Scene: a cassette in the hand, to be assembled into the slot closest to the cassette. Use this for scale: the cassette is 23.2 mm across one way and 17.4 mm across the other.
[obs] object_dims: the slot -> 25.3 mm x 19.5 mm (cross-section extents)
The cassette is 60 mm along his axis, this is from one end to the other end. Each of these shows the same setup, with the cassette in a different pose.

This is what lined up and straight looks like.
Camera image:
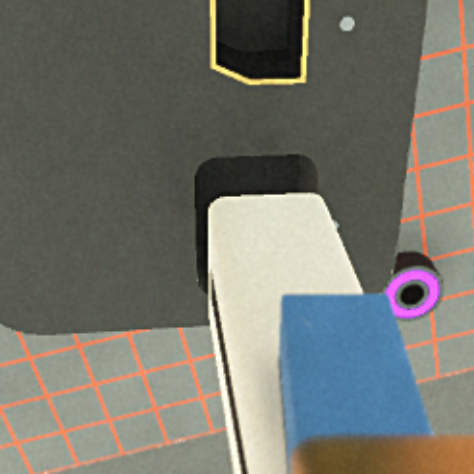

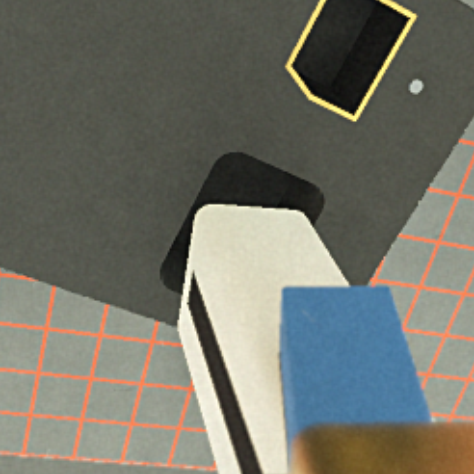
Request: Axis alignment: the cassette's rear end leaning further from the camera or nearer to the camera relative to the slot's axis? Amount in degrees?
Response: 0°
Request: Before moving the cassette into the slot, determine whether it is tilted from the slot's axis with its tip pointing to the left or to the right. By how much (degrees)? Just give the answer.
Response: 1° left
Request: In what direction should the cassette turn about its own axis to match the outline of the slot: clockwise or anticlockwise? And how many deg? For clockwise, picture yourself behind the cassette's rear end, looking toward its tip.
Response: 18° clockwise
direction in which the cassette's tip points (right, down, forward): [-0.22, -0.54, 0.81]

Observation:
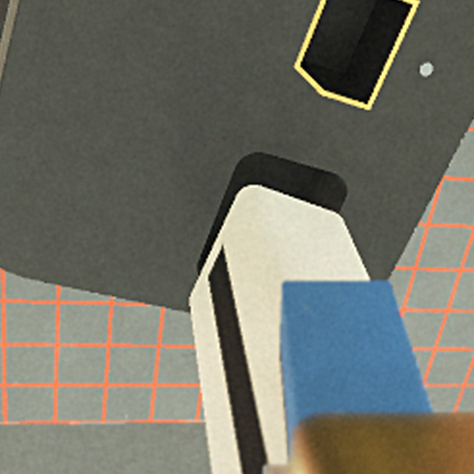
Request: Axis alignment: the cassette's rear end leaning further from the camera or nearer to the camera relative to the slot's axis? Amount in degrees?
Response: 2° nearer
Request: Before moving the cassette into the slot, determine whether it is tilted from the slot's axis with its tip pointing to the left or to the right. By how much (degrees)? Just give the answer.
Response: 3° right
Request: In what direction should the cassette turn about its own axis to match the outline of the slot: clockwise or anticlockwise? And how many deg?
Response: 3° anticlockwise
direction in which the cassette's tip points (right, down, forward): [-0.13, -0.58, 0.81]

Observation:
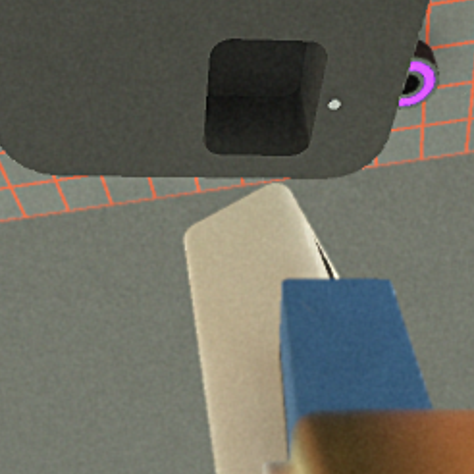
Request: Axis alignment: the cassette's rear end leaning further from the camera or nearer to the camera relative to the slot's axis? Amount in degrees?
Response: 20° nearer
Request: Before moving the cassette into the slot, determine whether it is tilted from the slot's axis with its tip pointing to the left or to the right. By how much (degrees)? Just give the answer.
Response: 5° left
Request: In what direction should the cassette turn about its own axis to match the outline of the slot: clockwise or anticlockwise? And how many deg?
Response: 31° clockwise
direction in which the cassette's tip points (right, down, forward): [-0.13, -0.58, 0.81]
